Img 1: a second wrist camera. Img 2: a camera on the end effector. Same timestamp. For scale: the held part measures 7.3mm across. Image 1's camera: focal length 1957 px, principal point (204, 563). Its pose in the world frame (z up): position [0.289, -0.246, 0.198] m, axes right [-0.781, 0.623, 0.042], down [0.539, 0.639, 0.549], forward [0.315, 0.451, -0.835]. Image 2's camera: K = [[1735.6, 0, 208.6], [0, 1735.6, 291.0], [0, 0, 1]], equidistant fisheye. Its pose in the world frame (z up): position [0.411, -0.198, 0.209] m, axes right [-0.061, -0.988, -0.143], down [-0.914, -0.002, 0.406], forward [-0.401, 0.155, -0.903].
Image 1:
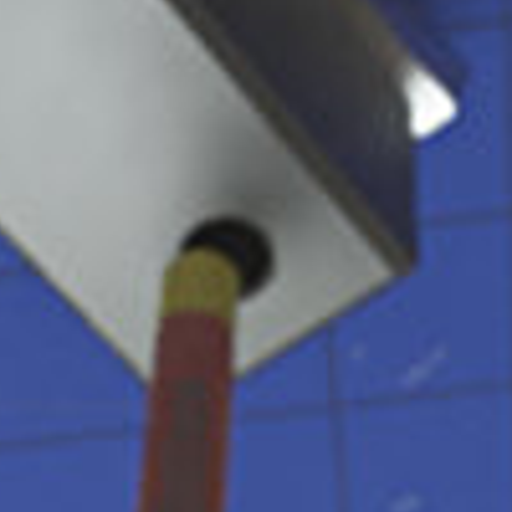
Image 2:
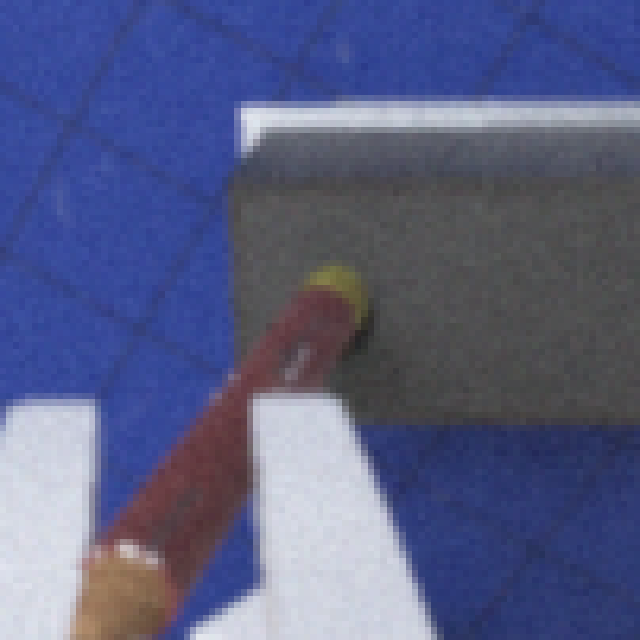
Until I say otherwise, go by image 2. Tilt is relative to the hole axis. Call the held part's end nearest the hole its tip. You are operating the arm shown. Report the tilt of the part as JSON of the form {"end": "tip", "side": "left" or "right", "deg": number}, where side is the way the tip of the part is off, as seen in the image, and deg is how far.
{"end": "tip", "side": "right", "deg": 5}

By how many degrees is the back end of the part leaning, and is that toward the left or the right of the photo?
5°, toward the left.

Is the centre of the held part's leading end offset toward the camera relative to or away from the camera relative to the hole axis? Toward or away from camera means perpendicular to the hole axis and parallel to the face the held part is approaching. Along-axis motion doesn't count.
Toward

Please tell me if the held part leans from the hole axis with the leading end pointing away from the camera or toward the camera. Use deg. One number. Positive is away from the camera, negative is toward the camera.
0
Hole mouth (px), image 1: (226, 260)
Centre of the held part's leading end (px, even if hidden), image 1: (200, 277)
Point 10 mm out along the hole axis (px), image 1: (219, 318)
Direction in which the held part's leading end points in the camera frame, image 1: [0.05, -0.69, 0.72]
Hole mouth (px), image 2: (336, 321)
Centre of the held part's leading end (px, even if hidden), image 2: (337, 296)
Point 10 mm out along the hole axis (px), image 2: (328, 347)
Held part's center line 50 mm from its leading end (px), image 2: (238, 435)
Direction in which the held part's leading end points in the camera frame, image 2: [0.24, -0.23, 0.94]
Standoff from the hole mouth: 0 mm
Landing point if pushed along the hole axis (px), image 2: (337, 295)
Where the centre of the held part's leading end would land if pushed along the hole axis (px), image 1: (200, 275)
